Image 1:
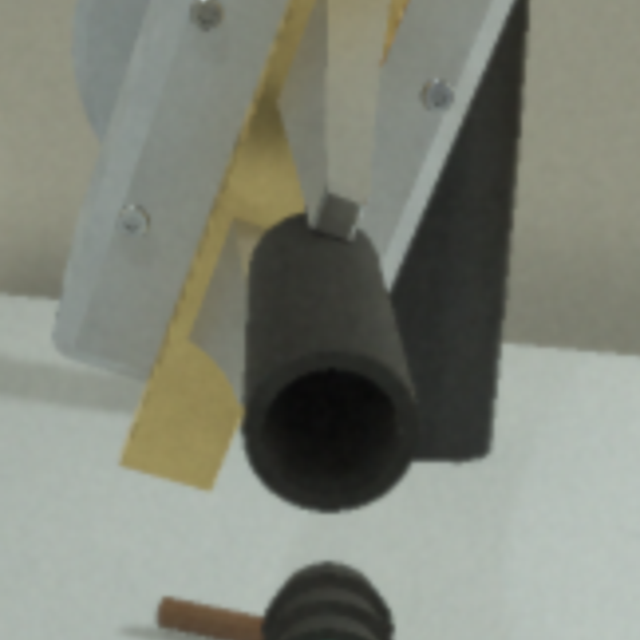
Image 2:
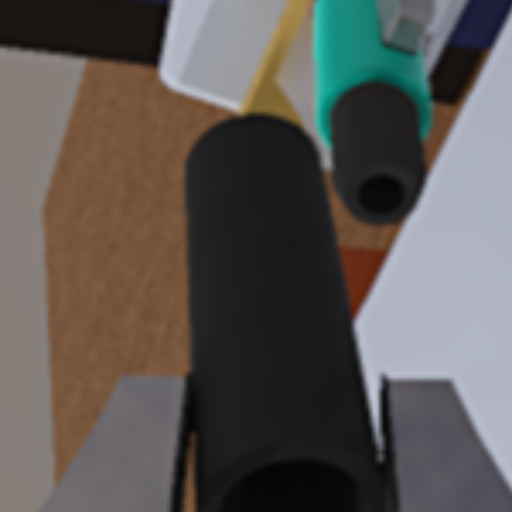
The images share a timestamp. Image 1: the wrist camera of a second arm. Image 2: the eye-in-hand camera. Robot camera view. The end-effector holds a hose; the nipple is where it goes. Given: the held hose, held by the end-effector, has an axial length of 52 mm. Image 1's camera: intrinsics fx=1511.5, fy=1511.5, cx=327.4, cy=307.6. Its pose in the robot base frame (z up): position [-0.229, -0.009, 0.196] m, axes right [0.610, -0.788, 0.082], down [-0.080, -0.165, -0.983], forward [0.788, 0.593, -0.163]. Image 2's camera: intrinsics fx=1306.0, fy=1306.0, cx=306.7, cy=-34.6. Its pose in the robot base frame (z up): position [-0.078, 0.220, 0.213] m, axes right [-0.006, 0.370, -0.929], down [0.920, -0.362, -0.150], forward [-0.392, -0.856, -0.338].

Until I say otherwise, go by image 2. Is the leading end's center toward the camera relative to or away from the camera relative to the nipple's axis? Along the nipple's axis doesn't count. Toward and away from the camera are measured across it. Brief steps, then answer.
Image 2: leading end at [253, 170], nipple at [381, 195]
Image 1: leading end at [331, 432], nipple at [327, 604]
Let g be the gap along the axis, d the offset away from image 2's camera, and s the offset to the right in image 2
s ≈ -15.8 mm
In image 2 it looks -4.3 mm out along the axis: 0.59 g + 0.8 d + 0.06 s = -4.3
In image 1 it looks 15.8 mm out along the axis: 0.56 g - 0.32 d - 0.76 s = 15.8
Solving: g = 3.1 mm, d = -6.5 mm
Final answer: Toward
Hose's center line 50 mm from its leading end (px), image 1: [315, 279]
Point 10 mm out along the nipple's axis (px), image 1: [327, 549]
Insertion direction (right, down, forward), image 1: [0.00, 0.39, -0.92]
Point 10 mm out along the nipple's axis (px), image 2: [386, 245]
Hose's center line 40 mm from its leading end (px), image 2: [281, 413]
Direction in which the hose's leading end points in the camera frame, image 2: [-0.10, -0.44, 0.89]
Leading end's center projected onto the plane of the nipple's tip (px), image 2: [254, 155]
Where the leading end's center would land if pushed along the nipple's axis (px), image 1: [331, 448]
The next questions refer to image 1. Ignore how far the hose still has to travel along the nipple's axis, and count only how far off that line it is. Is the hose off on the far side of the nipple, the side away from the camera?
No
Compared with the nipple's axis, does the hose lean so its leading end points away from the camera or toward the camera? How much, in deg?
Toward, 5°
